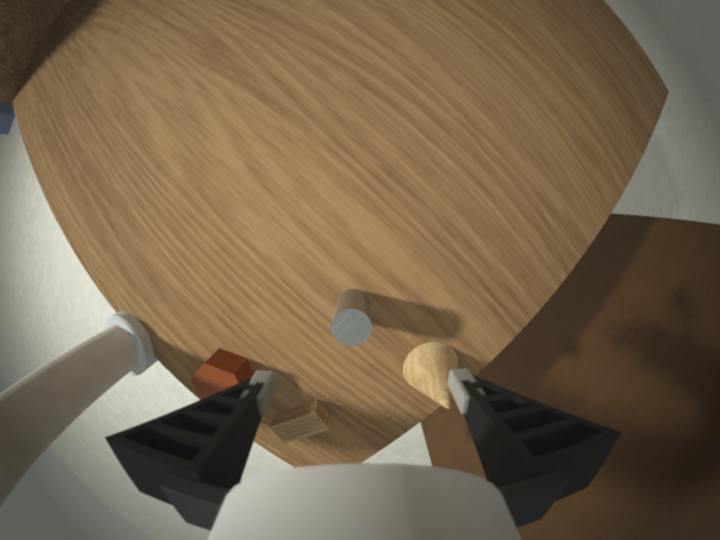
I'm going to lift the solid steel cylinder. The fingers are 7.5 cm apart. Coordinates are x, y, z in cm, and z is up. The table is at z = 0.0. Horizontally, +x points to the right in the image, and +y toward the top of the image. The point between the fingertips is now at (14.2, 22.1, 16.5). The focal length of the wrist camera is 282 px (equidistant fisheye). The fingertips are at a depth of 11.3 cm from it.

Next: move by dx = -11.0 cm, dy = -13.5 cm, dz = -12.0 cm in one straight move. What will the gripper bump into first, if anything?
Nothing

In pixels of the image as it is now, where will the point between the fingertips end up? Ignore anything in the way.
(257, 417)

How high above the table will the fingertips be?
4.5 cm

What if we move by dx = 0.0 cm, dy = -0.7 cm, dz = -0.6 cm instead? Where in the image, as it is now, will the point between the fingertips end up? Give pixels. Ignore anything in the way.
(362, 387)

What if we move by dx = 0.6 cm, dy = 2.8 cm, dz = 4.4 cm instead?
(389, 389)

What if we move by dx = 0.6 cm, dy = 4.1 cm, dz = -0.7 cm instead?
(377, 285)

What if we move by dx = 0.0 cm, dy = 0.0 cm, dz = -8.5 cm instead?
(361, 314)
